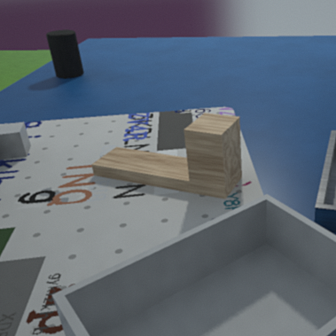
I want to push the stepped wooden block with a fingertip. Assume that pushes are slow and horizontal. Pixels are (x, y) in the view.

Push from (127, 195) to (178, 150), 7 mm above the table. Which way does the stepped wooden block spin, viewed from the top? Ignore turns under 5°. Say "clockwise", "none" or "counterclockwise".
clockwise
